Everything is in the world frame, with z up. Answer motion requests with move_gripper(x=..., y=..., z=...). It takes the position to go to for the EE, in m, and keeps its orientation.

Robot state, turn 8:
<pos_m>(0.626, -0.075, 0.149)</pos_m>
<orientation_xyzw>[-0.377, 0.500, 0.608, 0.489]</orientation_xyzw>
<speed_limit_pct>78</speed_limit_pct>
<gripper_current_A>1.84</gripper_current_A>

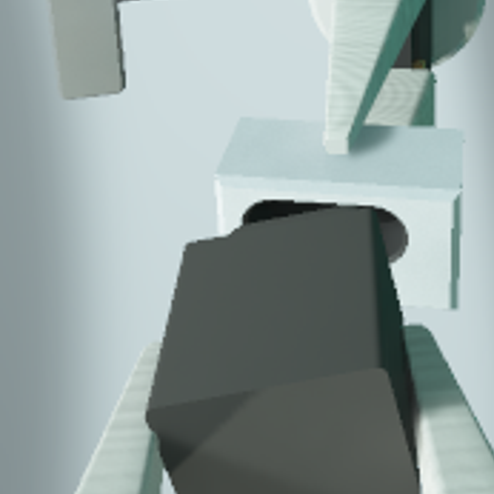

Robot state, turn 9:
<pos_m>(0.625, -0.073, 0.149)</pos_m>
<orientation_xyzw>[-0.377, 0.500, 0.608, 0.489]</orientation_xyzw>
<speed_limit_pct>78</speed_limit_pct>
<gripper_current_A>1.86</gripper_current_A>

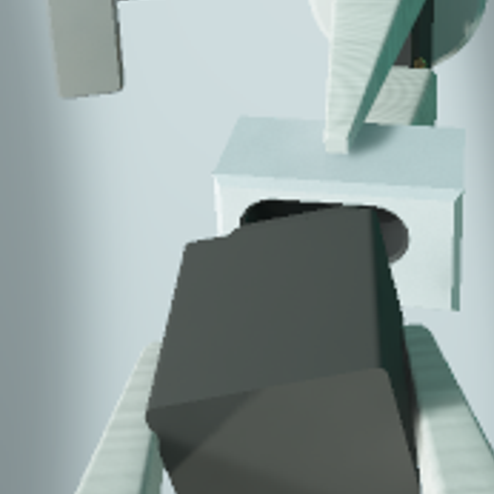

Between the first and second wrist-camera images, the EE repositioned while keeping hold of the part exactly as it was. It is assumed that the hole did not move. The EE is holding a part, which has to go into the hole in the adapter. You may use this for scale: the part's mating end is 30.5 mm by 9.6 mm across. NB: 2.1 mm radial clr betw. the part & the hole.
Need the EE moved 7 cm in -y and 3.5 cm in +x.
move_gripper(x=0.660, y=-0.143, z=0.149)
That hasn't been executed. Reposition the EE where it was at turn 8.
move_gripper(x=0.626, y=-0.075, z=0.149)
